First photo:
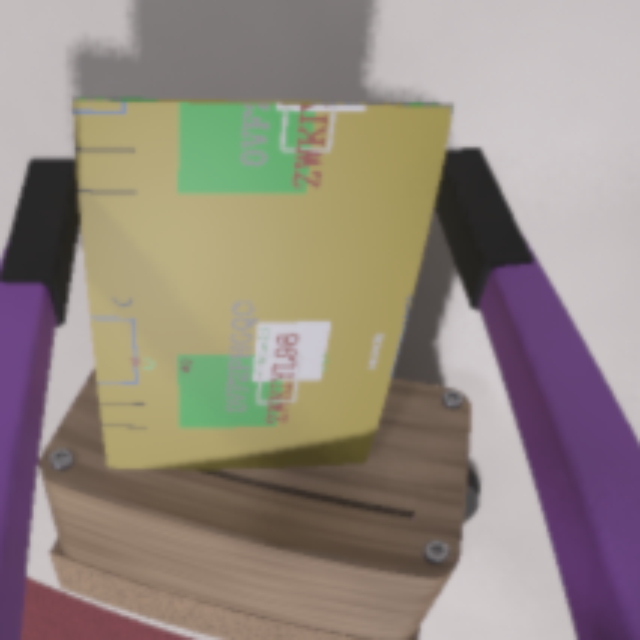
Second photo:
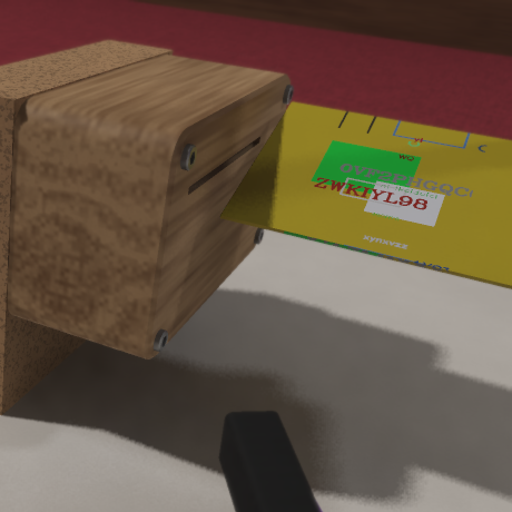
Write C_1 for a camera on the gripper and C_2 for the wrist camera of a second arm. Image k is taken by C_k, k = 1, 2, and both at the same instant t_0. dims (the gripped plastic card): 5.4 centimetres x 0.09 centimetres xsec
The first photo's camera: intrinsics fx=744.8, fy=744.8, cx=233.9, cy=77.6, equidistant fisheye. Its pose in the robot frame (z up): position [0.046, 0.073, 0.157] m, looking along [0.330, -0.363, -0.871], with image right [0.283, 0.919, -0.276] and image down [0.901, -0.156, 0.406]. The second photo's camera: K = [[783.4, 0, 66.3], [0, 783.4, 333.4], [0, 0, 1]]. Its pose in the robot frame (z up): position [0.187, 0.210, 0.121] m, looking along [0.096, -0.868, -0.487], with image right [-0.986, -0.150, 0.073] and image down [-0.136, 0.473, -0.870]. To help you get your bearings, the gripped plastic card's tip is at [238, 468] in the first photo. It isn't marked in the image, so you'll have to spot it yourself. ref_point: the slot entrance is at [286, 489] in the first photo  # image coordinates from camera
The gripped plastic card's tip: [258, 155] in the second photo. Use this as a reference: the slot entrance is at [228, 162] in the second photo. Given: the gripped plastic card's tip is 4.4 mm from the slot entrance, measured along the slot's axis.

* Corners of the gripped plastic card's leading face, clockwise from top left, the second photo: [289, 104], [289, 107], [221, 214], [222, 211]
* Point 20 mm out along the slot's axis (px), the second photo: [310, 179]
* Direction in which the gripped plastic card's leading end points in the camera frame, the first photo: [-0.04, 0.90, 0.43]
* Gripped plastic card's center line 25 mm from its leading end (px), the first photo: [245, 393]

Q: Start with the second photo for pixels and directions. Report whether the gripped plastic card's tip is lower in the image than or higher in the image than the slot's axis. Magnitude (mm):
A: Higher, 3 mm

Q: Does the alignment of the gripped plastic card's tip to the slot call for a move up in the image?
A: No

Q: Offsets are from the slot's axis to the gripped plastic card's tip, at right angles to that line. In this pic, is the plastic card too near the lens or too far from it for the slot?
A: Too far

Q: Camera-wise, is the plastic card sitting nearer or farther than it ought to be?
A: farther
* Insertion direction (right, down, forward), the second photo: [-0.88, -0.29, 0.38]
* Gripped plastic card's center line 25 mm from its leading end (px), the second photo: [359, 176]

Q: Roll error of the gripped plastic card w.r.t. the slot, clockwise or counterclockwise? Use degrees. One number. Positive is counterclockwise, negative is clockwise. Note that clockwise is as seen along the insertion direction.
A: 19

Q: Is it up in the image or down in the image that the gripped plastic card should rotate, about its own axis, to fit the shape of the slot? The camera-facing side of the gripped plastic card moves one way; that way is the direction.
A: Up
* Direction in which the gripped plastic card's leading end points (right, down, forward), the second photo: [-0.88, -0.29, 0.38]
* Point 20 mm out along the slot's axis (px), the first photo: [295, 435]
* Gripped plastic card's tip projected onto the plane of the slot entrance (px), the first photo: [237, 479]
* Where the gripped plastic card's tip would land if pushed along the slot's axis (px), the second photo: [241, 151]
